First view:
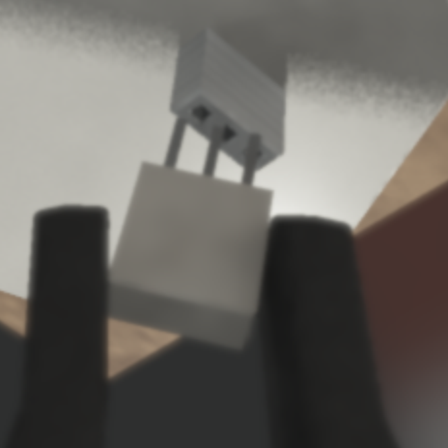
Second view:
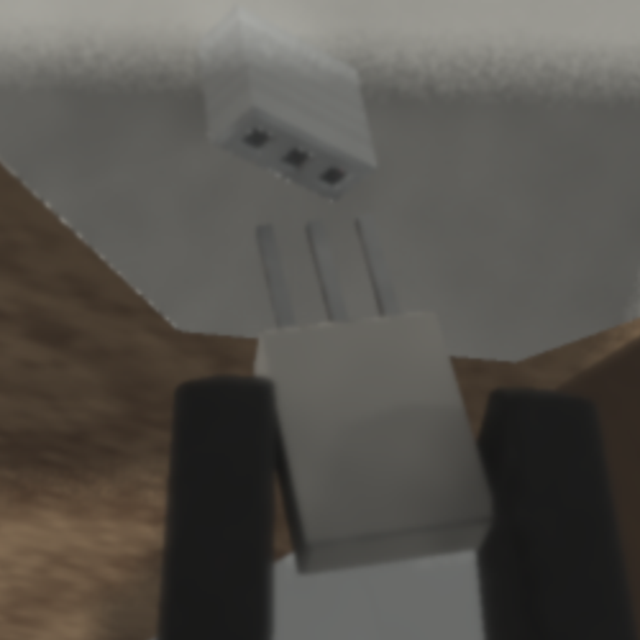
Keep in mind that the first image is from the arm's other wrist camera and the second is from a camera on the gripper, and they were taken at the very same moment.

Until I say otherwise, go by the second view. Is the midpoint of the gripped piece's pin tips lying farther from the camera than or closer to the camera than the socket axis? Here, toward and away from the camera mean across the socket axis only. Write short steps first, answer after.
The second view: tip at [314, 224], socket at [296, 160]
The first view: tip at [217, 130], socket at [226, 135]
Let g be the gap along the axis, d the offset away from the second view's camera, and s the offset to the right in the second view
s ≈ 0.5 mm
In the second view it looks 4.5 mm out along the axis: 0.76 g + 0.65 d = 4.5
In the first view it looks -0.4 mm out along the axis: 0.67 g - 0.74 d + 0.09 s = -0.4
Solving: g = 3.0 mm, d = 3.4 mm
Answer: farther
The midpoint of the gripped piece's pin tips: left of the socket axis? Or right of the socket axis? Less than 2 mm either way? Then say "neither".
neither
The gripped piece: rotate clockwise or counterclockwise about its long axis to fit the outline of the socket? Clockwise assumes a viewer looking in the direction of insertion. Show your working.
Across its tip, its midline runs from [256, 230] to [370, 218]
Matched to the socket, that would run from [270, 208] to [355, 239]
So it's rolled about 36° counterclockwise
Answer: clockwise
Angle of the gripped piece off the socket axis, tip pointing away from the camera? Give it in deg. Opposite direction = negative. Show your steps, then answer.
Tip at [314, 224]
20 mm back along its center line: [382, 491]
If it were straight, that would be at [359, 483]
The difference has a component of 12.3 px farther from the camera
At about 7.89 px/mm, that's 12.3 / 7.89 = 1.6 mm
Its tail end leans asin(1.6 / 20) = 5° that way, so its tip points closer to the camera
Answer: -5
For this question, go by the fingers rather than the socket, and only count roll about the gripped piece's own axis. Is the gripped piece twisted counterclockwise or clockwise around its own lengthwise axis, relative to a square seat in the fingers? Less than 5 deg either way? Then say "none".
none
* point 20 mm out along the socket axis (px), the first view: [213, 294]
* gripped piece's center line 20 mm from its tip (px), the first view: [184, 281]
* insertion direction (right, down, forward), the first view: [0.15, -0.62, 0.77]
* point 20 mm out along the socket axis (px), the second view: [339, 412]
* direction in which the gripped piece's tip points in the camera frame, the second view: [-0.18, -0.80, 0.57]
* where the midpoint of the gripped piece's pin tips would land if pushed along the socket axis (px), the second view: [308, 189]
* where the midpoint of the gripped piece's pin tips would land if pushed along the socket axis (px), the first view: [219, 109]
